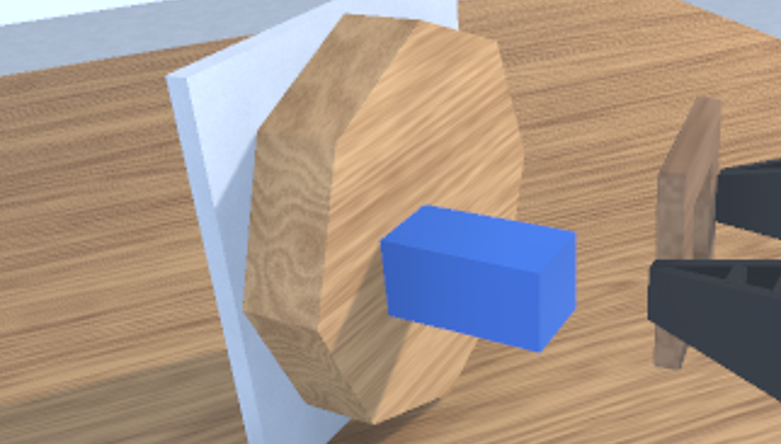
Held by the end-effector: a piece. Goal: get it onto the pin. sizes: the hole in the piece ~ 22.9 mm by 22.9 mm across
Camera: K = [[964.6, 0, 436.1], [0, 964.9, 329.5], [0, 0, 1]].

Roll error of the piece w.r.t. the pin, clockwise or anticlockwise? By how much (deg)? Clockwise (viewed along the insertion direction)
0.3 deg anticlockwise
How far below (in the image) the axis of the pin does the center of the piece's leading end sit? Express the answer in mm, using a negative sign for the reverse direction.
-19.5
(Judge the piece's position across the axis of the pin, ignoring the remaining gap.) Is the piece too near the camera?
Yes
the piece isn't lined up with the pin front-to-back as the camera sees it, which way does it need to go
back, away from the camera
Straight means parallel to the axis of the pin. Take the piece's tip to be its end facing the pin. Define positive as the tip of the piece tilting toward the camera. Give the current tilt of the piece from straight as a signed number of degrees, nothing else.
5.2
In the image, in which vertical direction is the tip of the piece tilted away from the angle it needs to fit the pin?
Down
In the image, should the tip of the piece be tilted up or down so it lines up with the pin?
up
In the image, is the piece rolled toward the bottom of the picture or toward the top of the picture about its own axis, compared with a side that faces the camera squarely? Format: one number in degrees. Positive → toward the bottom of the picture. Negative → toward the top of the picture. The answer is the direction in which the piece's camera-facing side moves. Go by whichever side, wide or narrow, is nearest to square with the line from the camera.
27.1
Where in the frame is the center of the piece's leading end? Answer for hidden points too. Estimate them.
[676, 229]
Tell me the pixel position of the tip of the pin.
[558, 292]
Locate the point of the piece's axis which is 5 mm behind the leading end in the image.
[699, 231]
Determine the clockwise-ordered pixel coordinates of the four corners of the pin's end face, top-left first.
[576, 232], [575, 308], [540, 353], [539, 273]
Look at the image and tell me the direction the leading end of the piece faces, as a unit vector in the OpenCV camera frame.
[-0.92, -0.12, 0.37]
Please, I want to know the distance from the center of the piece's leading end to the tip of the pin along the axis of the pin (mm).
27.8
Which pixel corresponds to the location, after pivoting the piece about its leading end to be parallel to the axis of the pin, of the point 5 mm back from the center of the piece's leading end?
[698, 233]
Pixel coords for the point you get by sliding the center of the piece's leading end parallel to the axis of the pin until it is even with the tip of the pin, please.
[560, 209]
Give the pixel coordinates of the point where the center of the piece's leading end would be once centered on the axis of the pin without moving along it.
[668, 315]
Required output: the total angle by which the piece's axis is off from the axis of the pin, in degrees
7.5
